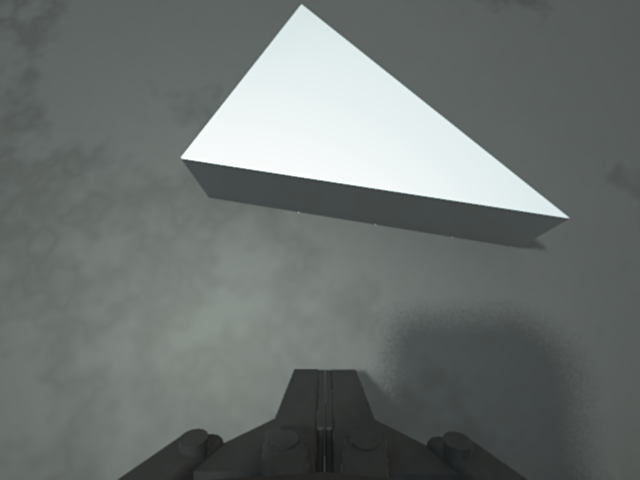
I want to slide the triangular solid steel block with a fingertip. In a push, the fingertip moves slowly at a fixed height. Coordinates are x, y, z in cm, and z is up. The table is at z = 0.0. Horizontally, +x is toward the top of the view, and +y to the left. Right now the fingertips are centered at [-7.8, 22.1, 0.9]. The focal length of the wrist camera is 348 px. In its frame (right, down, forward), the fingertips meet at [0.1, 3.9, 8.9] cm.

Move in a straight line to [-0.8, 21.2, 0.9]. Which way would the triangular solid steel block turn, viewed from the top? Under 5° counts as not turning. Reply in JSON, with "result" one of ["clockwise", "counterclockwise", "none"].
{"result": "counterclockwise"}

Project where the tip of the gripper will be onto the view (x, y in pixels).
[353, 153]

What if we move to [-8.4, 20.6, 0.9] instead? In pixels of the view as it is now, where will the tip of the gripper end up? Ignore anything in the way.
[387, 418]

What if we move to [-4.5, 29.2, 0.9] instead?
[80, 266]

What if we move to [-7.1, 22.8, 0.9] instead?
[298, 361]
